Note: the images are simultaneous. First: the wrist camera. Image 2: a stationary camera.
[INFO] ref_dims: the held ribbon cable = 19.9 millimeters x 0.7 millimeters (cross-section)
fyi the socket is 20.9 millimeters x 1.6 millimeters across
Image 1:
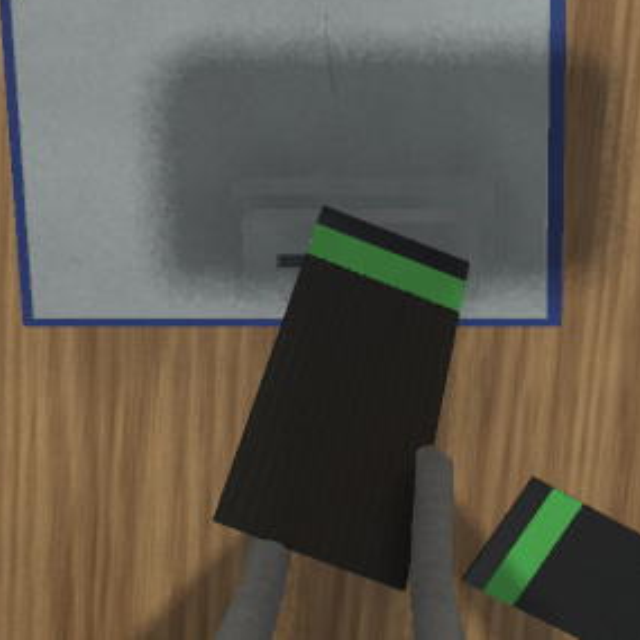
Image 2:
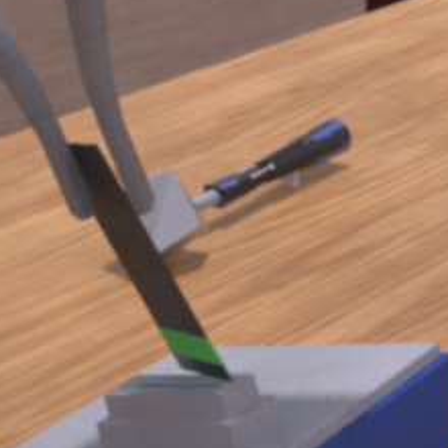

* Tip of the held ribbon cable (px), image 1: [395, 235]
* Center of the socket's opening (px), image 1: [360, 262]
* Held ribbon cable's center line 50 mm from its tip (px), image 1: [315, 532]
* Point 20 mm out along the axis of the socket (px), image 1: [348, 327]
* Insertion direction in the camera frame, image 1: [0.00, -0.24, 0.97]
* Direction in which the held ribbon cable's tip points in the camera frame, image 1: [0.11, -0.47, 0.87]
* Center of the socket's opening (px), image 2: [177, 384]
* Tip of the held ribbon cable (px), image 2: [206, 374]
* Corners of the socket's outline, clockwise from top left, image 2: [134, 386], [139, 383], [221, 382], [216, 386]
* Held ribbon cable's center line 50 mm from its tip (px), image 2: [81, 156]
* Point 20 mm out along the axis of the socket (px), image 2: [152, 285]
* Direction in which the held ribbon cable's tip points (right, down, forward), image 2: [0.47, 0.86, 0.20]
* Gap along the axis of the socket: 0.6 mm
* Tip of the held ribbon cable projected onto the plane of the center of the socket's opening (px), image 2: [207, 377]
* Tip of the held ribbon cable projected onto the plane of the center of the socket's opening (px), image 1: [396, 234]

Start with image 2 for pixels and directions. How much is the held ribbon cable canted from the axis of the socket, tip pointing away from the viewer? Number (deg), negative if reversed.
7

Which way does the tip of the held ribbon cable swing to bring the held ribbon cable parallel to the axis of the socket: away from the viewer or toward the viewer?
Toward

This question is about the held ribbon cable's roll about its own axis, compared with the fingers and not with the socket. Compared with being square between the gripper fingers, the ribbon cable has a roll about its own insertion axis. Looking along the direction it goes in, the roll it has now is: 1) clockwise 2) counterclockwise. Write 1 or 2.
1

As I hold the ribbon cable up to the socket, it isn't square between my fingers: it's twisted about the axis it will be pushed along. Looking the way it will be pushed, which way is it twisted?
Clockwise

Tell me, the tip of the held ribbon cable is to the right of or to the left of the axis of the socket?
Right

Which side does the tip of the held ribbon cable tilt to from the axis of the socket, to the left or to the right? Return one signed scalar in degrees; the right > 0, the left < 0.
15

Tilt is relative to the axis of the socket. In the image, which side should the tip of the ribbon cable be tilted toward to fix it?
Left

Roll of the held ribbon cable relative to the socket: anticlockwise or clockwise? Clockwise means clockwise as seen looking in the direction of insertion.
Clockwise

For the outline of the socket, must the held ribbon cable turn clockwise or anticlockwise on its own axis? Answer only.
Anticlockwise

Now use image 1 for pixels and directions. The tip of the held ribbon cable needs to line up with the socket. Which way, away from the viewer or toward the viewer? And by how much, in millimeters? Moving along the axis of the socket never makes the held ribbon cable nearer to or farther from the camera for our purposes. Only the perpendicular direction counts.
Away, 4.5 mm
